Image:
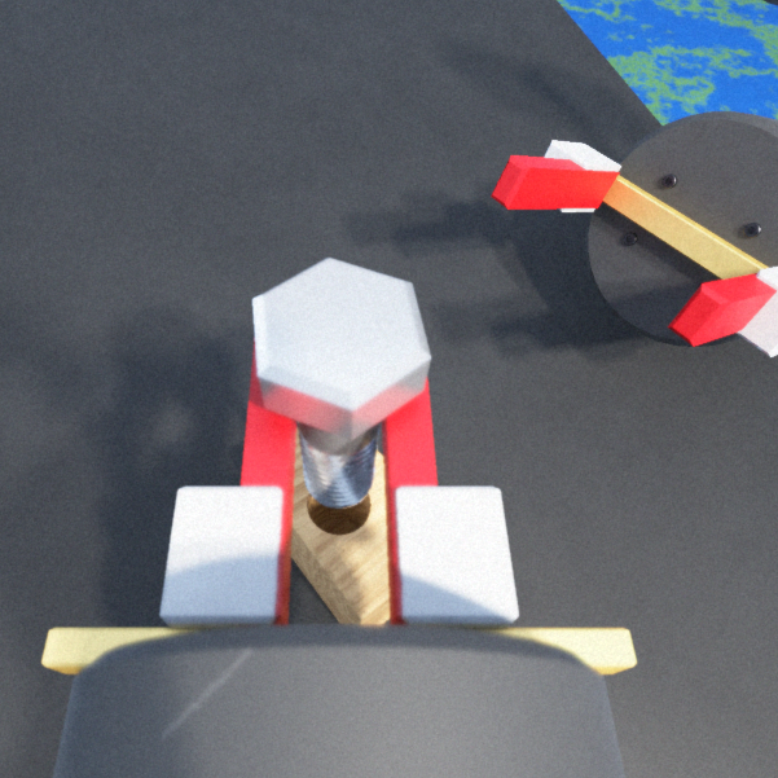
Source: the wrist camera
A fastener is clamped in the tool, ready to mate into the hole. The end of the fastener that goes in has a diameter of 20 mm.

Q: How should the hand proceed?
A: Move the fastener 0.27 cm away from the camera. Then push it straight in.
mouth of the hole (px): [339, 503]
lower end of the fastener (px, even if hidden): [339, 476]
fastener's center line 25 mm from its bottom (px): [339, 435]
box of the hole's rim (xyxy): [306, 474, 371, 535]
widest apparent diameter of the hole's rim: 64 px
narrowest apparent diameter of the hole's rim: 60 px
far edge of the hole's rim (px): [340, 474]
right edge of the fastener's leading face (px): [371, 478]
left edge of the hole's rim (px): [307, 502]
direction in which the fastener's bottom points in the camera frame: [0.00, 0.53, 0.85]
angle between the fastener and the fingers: 90.0 deg
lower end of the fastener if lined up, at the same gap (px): [340, 468]
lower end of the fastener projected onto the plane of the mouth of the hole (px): [337, 511]
